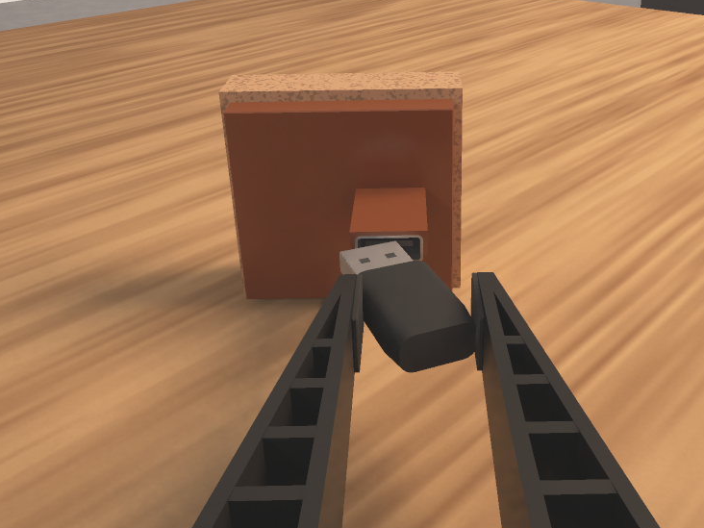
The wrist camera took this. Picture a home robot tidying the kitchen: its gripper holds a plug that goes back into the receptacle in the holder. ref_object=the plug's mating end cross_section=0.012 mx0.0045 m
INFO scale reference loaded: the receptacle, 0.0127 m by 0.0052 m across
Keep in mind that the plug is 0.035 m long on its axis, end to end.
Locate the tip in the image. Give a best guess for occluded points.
[368, 255]
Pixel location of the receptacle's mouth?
[389, 249]
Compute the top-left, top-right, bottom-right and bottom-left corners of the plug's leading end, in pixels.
[338, 251], [396, 240], [396, 260], [340, 271]
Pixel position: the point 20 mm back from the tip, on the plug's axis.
[405, 303]
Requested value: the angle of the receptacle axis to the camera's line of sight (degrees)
28
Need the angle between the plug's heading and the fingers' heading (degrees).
22
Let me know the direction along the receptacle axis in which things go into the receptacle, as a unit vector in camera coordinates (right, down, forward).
[-0.02, -0.41, 0.91]
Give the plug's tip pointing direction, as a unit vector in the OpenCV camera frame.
[-0.39, -0.37, 0.84]
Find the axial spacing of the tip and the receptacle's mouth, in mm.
2.3
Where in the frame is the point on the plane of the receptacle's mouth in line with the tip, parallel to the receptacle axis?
[368, 250]
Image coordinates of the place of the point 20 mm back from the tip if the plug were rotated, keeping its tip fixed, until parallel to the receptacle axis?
[363, 310]
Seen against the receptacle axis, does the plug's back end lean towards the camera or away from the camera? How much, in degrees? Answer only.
3° towards
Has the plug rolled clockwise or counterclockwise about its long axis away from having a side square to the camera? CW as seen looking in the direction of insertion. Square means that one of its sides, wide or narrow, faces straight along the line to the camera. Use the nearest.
clockwise
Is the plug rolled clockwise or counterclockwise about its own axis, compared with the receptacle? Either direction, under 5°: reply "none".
none
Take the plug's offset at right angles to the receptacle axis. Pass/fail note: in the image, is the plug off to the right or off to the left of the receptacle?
Off to the left
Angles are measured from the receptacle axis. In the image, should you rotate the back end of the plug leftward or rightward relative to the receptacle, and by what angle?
Leftward, 22°
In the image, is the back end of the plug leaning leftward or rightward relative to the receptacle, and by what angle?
Rightward, 22°
